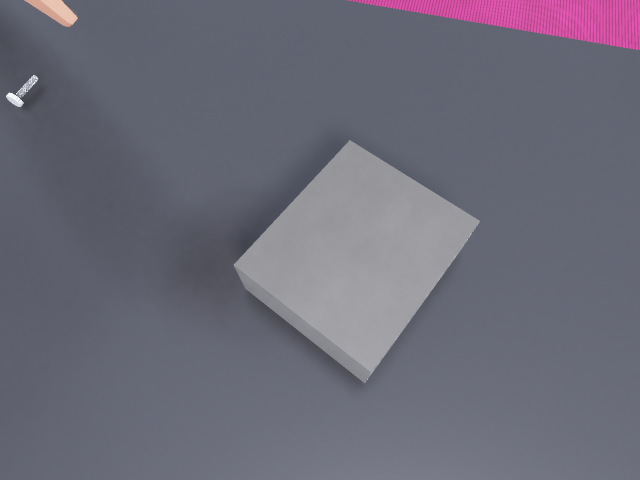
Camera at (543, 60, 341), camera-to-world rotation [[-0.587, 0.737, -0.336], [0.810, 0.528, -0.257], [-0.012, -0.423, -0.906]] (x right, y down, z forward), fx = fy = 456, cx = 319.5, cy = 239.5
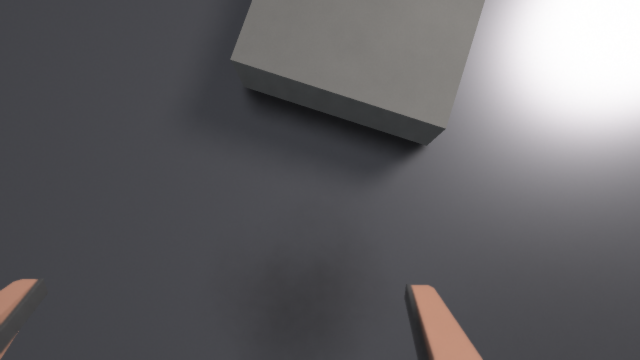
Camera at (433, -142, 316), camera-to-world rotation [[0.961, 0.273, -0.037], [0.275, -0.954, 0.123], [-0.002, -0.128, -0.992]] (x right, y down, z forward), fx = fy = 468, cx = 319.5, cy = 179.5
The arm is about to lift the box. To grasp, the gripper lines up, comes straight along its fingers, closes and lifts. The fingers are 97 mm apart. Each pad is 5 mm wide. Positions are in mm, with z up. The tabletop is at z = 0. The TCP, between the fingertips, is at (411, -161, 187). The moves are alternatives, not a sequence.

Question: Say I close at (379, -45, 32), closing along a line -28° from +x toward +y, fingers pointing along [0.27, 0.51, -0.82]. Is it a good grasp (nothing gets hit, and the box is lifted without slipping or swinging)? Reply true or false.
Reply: false

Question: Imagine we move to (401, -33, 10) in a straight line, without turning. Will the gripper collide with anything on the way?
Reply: Yes

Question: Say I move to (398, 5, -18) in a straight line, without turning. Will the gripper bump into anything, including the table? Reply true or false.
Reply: true

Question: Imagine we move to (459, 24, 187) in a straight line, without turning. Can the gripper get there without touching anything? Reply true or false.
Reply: true

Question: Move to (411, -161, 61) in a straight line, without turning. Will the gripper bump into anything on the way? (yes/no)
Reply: no

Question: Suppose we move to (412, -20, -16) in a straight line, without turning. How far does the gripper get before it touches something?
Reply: About 167 mm
